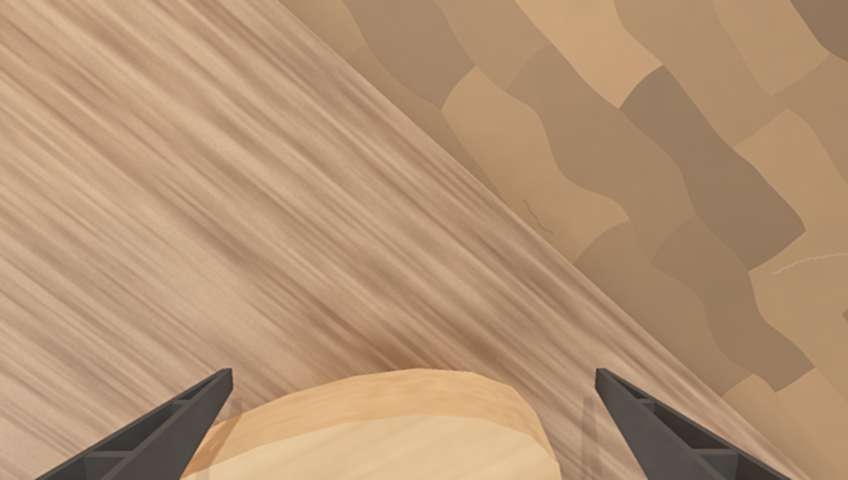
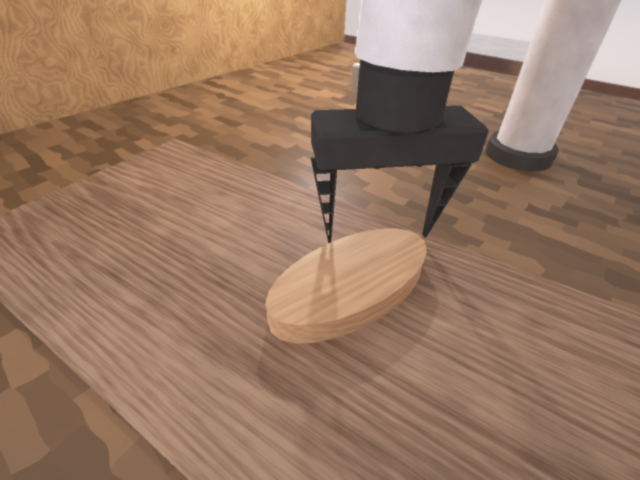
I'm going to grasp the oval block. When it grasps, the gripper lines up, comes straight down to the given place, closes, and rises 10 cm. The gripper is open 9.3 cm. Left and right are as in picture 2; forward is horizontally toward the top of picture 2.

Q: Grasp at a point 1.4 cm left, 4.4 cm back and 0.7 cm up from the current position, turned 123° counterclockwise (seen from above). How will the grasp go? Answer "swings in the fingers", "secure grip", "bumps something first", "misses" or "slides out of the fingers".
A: secure grip
